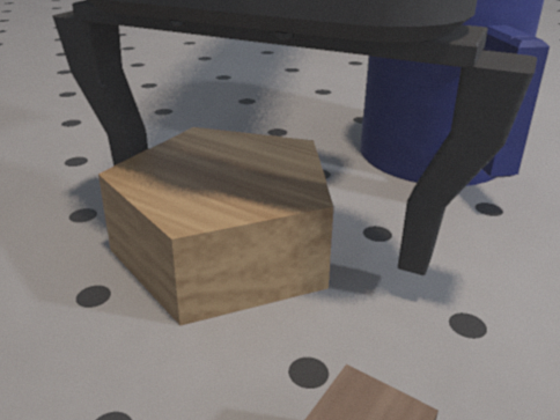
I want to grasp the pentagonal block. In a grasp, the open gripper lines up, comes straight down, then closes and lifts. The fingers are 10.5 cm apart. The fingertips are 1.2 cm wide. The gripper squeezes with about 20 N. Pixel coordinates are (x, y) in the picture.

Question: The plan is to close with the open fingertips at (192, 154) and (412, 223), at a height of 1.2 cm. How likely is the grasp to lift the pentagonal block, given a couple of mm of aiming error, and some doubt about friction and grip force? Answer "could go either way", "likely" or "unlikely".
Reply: unlikely
